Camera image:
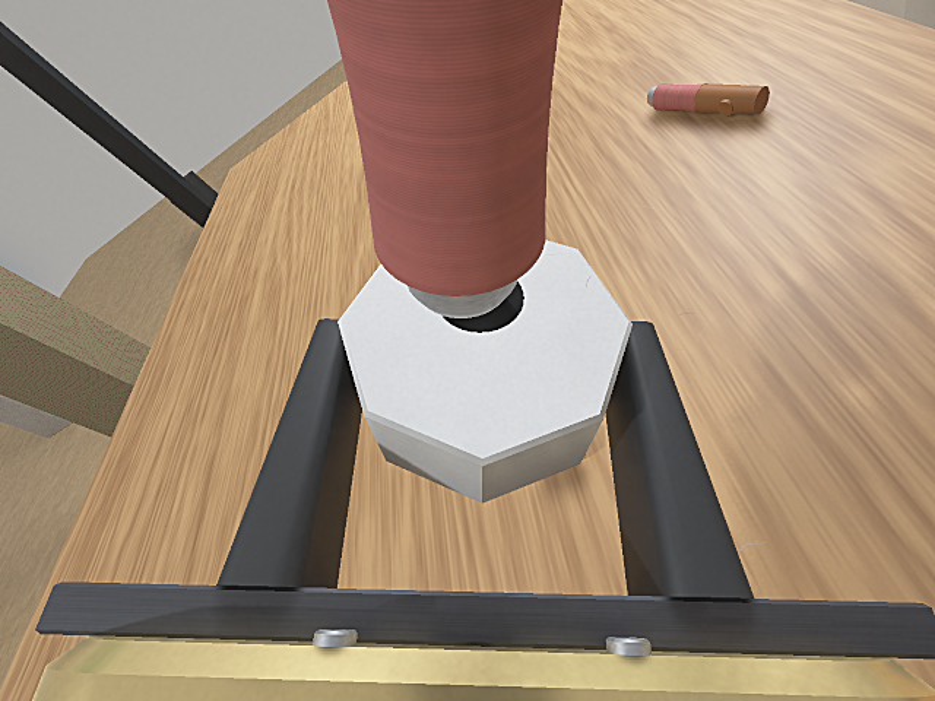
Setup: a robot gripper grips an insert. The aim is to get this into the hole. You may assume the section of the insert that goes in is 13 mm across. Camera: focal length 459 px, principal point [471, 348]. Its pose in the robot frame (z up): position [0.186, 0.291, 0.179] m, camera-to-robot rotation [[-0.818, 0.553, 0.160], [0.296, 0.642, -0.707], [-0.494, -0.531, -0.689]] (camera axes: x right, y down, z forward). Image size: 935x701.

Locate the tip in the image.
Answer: [462, 281]

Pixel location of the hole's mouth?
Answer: [479, 296]

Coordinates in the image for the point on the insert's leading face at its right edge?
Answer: [509, 279]

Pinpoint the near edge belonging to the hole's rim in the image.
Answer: [481, 332]

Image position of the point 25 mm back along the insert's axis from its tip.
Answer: [448, 42]

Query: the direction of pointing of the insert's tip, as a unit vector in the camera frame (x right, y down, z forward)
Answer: [0.02, 0.57, 0.82]

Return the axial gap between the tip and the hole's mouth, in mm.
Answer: 18.9 mm

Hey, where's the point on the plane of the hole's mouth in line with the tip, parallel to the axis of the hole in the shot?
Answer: [466, 365]

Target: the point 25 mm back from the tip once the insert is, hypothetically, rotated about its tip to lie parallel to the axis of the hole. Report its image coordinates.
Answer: [450, 45]

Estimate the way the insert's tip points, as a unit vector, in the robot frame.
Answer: [0.43, -0.21, -0.88]

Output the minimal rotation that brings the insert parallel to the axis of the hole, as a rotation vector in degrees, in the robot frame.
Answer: [-1, 0, 0]

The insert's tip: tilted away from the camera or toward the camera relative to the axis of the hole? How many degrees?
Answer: toward, 1 degree

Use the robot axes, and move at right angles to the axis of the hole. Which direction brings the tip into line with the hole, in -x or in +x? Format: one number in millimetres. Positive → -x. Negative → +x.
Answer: +6.8

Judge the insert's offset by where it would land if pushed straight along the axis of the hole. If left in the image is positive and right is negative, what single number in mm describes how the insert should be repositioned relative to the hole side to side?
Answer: -2.4 mm

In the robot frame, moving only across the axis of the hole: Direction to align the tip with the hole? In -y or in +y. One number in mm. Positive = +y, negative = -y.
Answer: -11.9

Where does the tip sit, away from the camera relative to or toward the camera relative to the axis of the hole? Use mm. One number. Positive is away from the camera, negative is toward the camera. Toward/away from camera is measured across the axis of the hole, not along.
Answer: -13.5

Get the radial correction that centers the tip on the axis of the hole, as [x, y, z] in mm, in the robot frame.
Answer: [-6.8, -11.9, -0.3]

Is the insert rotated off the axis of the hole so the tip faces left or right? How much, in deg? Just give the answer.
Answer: 0 degrees
